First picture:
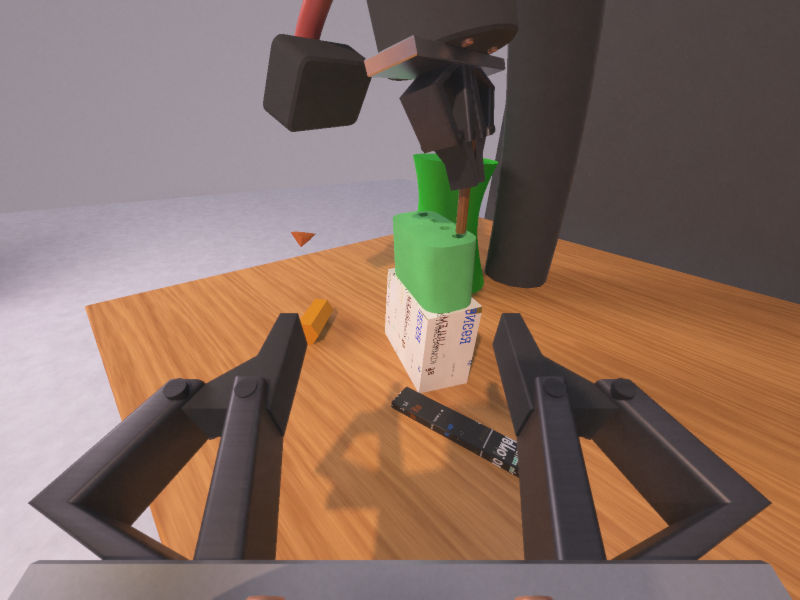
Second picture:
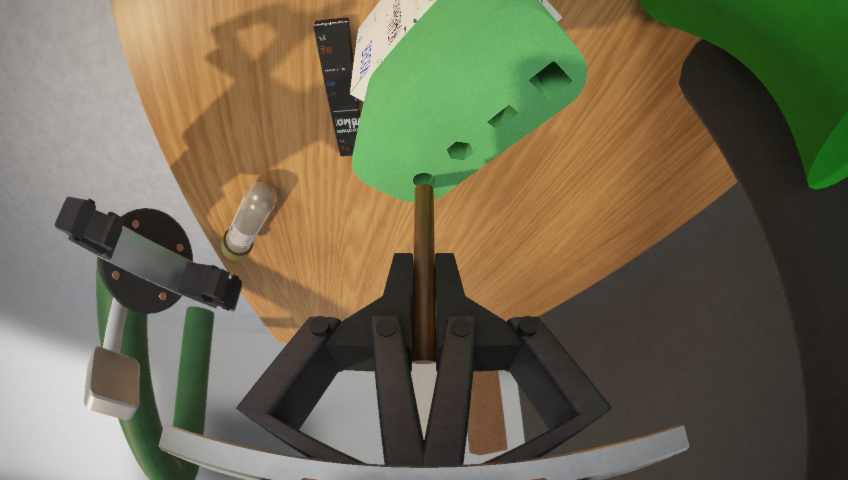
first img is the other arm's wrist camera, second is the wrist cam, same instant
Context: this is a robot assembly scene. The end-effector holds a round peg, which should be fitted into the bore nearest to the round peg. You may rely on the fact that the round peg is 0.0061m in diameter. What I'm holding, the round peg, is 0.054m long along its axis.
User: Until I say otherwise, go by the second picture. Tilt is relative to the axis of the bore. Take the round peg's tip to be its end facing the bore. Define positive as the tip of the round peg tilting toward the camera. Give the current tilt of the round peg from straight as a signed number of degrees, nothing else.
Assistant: 2.2
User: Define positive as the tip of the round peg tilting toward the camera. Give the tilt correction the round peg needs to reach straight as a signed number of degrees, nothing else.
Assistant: -2.2
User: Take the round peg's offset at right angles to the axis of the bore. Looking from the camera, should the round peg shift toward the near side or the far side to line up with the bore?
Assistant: Near side
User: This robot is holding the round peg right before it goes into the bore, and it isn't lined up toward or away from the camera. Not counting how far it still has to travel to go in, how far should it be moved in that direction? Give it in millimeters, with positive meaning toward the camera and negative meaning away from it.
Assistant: +1 mm
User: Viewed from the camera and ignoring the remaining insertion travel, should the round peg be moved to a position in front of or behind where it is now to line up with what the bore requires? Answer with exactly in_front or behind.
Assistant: in_front
